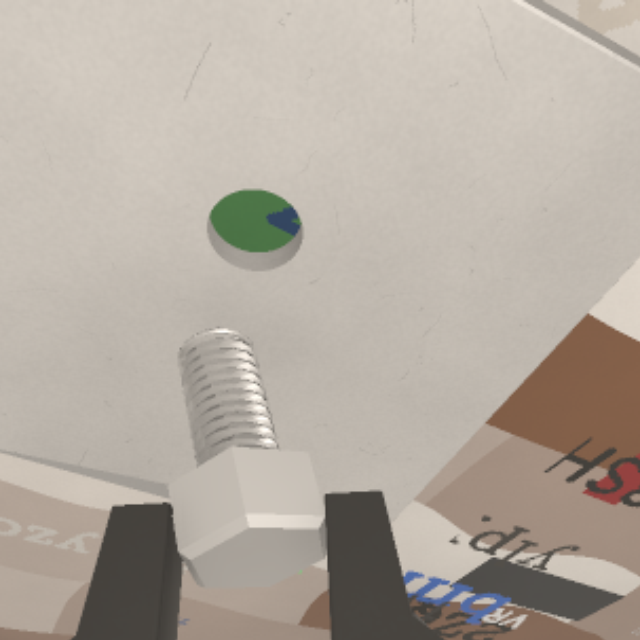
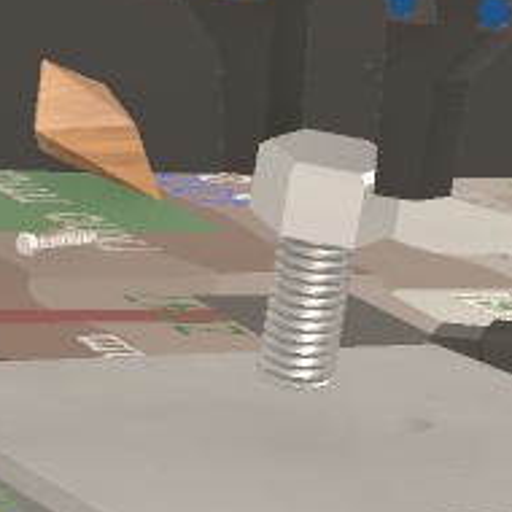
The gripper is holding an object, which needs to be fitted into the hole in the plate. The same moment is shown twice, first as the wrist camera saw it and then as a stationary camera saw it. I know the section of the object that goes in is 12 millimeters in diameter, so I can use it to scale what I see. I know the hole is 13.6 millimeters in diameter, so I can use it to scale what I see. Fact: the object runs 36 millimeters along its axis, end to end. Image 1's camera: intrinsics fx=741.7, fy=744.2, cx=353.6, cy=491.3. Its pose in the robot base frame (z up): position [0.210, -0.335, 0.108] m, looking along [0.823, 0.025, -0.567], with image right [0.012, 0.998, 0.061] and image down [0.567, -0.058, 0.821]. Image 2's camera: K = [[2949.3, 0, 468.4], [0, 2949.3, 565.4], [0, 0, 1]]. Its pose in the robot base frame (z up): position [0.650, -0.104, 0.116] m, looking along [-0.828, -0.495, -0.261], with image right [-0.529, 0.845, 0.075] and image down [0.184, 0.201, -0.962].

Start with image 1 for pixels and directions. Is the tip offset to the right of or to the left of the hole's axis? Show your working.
Tip at x=216, y=353, hole at x=255, y=232
Gap along the axis ≈ 8.1 mm
Pushed straight in, it lands at x=218, y=316
Its miss has a component of 33.2 px to the left
Scale that way ≈ 6.73 px/mm
Offset = 33.2 / 6.73 = 4.9 mm
Final answer: left

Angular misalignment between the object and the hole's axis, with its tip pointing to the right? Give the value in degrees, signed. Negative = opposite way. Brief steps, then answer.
Tip at x=216, y=353
30 mm back along its center line: x=252, y=522
If it were straight, that would be at x=206, y=518
The difference has a component of 46.6 px to the right
At about 7.69 px/mm, that's 46.6 / 7.69 = 6.1 mm
Its back end leans asin(6.1 / 30) = 12° that way, so its tip points to the left
Final answer: -12

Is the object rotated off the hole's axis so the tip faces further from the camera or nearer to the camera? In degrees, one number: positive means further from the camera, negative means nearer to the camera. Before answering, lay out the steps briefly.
If it were straight, the object would be seen about 45° from end-on
It's seen about 49° from end-on
Its back end leans 49 - 45 = 4° further from the camera, so its tip points nearer to the camera
Final answer: -4

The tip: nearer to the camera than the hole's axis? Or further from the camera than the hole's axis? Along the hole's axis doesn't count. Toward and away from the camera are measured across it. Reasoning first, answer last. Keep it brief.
Image 1: tip at x=216, y=353, hole at x=255, y=232
Image 2: tip at x=294, y=374, hole at x=389, y=422
Let g be the gap along the axis, d the offset away from image 1's camera, and s the offset to the right in image 1
s ≈ -4.9 mm
In image 1 it looks 17.8 mm out along the axis: 0.59 g + 0.81 d + 0.03 s = 17.8
In image 2 it looks 6.1 mm out along the axis: 0.98 g - 0.16 d - 0.15 s = 6.1
Solving: g = 8.1 mm, d = 16.2 mm
Final answer: further
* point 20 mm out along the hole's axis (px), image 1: x=253, y=330
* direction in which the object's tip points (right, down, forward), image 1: [-0.25, -0.84, 0.48]
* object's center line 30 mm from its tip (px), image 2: x=327, y=186
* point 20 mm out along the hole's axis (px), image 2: x=398, y=294
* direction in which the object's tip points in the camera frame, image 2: [-0.19, 0.89, 0.42]
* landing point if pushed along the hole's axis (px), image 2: x=291, y=427
